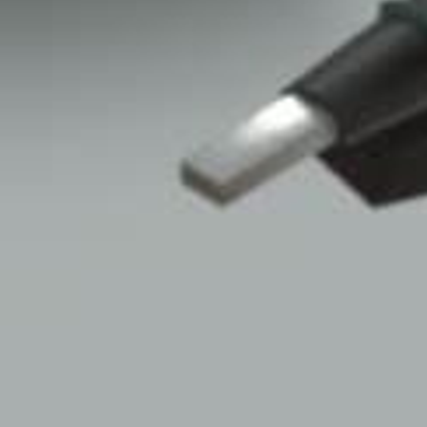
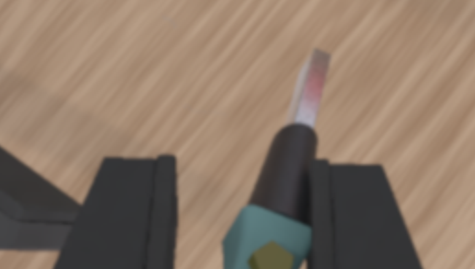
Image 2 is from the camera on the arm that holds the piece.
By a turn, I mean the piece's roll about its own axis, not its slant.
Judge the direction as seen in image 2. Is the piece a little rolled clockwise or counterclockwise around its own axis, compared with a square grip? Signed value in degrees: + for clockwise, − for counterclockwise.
17
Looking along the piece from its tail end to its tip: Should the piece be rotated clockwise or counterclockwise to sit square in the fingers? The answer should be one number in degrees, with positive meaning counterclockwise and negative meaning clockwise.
17
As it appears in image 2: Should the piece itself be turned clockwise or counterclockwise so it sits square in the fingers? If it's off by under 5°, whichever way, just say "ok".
counterclockwise
